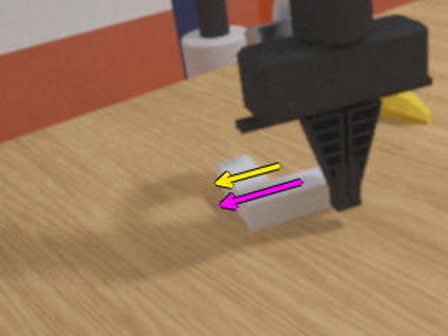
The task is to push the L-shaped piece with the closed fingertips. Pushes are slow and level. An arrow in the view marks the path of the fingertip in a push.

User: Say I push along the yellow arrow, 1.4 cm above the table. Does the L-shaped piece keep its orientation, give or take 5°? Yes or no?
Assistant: No
